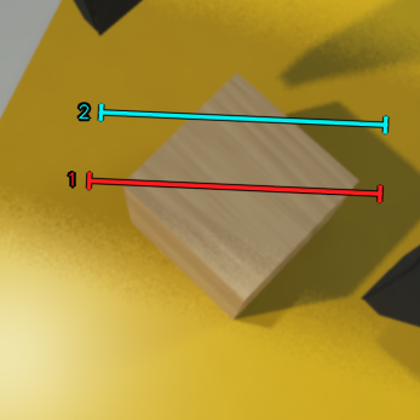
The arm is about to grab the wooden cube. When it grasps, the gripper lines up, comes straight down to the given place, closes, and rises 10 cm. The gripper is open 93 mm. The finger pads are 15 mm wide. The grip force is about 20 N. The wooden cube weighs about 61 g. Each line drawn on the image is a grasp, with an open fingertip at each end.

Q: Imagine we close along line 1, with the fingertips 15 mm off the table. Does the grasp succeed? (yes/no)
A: yes
